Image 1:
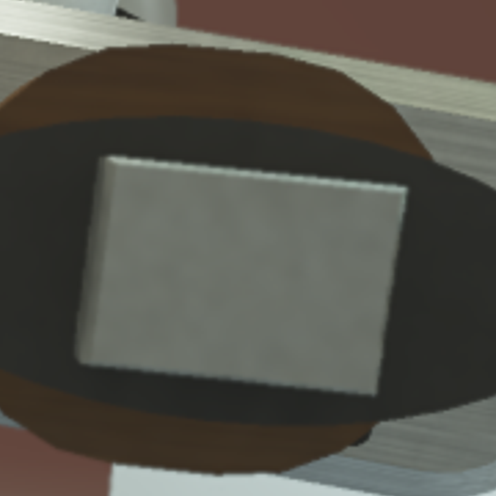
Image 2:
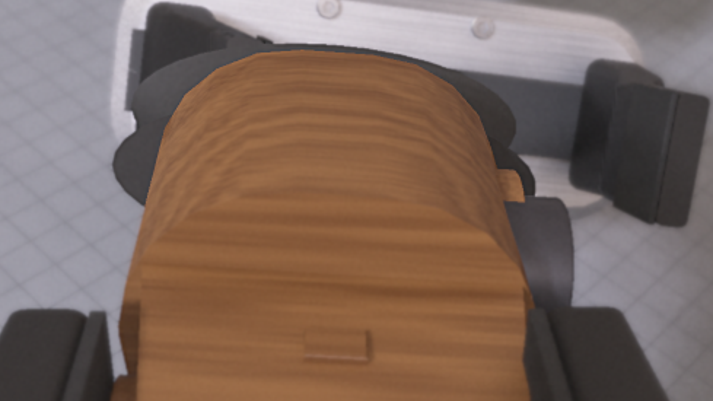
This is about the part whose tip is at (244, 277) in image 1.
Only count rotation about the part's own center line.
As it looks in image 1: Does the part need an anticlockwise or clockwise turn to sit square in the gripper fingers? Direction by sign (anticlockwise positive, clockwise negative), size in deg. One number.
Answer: -4

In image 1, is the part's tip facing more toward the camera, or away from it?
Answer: toward

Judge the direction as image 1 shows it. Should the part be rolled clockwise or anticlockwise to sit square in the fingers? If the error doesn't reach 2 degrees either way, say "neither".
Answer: clockwise

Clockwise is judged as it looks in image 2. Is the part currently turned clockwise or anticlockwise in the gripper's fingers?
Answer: clockwise

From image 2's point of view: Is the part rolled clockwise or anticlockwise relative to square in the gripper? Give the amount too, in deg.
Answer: clockwise, 4 degrees
